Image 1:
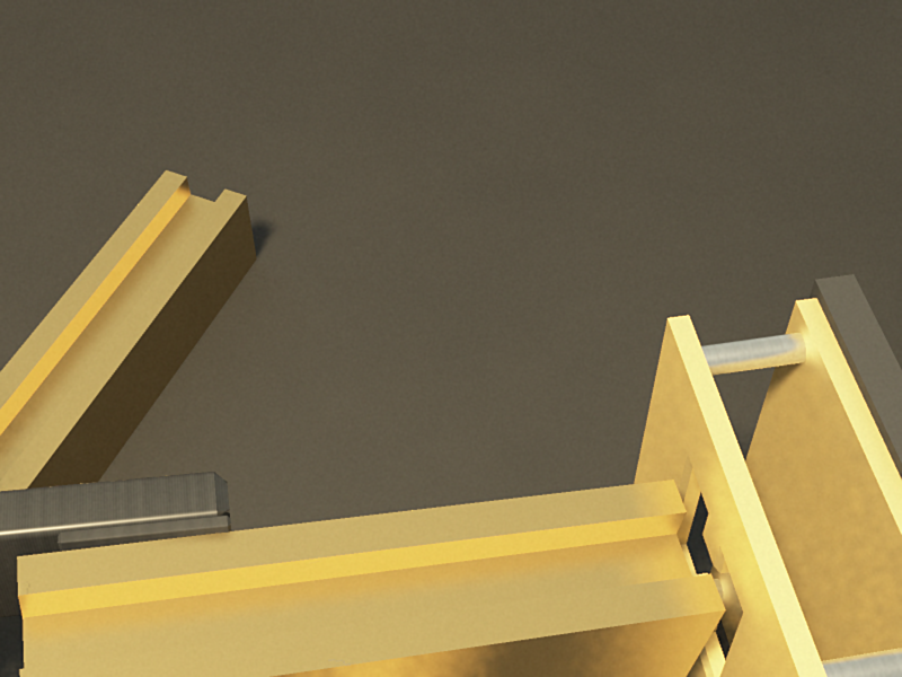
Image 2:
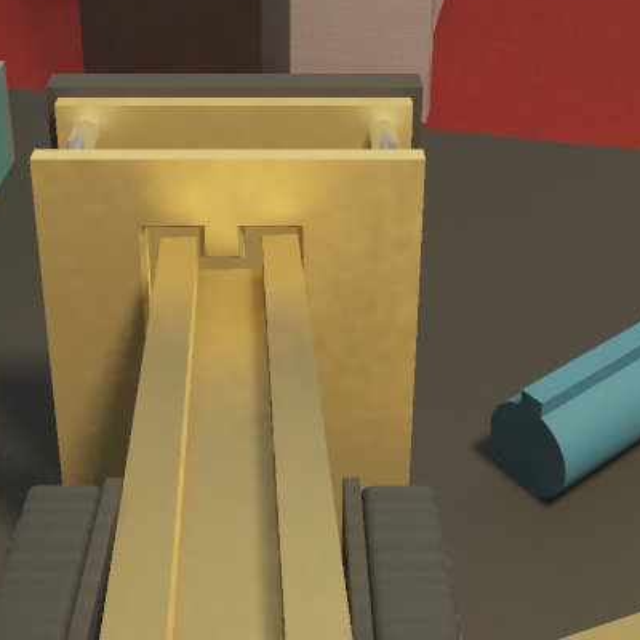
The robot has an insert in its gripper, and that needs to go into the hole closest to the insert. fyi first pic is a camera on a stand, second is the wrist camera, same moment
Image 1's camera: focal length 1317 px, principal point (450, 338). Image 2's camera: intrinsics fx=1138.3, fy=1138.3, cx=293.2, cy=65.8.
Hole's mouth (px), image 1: (700, 575)
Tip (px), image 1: (678, 581)
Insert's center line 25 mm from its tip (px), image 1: (530, 602)
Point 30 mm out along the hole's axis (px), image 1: (520, 603)
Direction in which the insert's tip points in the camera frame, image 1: [0.96, -0.08, 0.25]
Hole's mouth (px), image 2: (223, 295)
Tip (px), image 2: (230, 298)
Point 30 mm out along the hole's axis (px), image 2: (212, 405)
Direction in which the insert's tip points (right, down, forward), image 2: [-0.05, -0.26, 0.96]
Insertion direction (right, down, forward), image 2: [0.00, -0.39, 0.92]
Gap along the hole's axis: 4.6 mm
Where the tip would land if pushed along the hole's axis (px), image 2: (232, 283)
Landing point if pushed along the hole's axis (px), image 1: (705, 577)
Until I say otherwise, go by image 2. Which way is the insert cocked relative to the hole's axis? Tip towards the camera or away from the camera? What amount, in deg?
8 deg away
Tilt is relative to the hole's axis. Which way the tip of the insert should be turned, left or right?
It should be turned to the right.
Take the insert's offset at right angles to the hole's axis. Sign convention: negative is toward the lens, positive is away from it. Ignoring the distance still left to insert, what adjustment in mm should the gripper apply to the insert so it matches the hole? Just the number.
2.6
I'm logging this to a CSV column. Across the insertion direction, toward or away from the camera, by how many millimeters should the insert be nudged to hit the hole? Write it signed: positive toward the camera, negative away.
-2.6
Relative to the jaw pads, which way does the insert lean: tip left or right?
Left
